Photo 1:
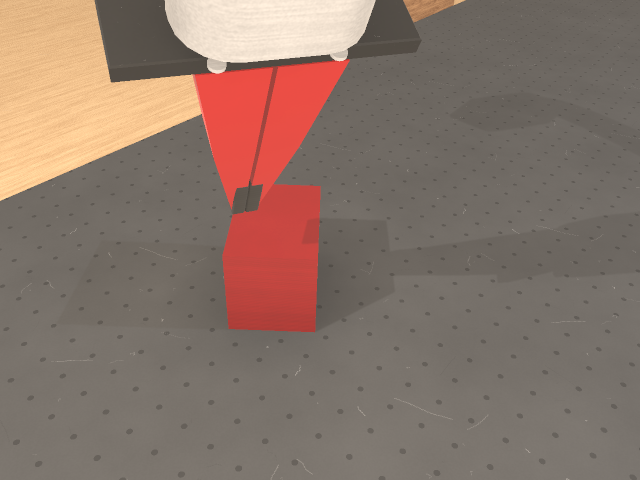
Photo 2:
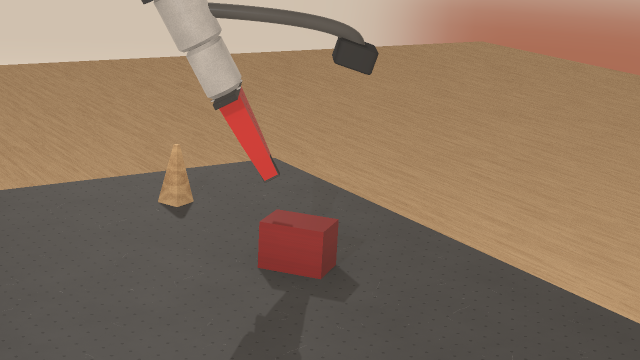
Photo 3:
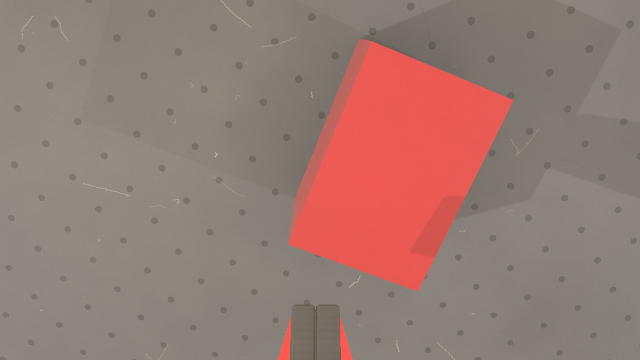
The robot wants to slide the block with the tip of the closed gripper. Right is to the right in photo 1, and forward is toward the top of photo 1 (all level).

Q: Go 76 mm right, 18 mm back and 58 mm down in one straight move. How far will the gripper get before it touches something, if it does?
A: All the way
